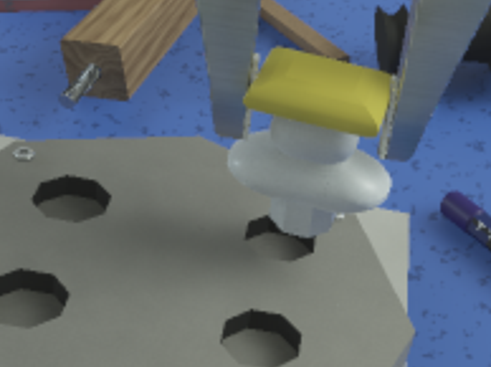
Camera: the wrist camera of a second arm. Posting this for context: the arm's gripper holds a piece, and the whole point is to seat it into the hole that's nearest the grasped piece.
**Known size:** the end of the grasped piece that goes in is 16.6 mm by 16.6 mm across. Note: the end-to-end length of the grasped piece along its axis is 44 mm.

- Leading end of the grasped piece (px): (302,217)
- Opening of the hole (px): (280,237)
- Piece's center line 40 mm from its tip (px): (322,87)
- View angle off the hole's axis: 51°
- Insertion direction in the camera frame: [-0.22, 0.76, 0.61]
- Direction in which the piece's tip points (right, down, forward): [-0.19, 0.77, 0.61]
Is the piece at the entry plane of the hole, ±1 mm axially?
No
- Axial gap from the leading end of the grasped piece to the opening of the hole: 11.0 mm
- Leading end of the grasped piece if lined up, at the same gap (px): (286,206)
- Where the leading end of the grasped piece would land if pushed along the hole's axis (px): (296,248)
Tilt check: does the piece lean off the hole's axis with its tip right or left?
Right
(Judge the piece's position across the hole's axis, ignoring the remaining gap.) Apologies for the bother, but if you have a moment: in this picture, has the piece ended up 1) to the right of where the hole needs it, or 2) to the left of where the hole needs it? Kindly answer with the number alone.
1
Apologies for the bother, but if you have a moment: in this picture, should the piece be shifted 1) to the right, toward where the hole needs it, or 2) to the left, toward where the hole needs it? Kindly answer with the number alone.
2
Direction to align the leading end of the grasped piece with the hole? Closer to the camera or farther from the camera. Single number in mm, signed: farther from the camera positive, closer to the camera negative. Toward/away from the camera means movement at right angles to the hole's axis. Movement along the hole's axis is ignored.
3.6
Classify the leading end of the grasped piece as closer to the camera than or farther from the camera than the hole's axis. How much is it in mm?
Closer, 3.6 mm
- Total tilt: 2°
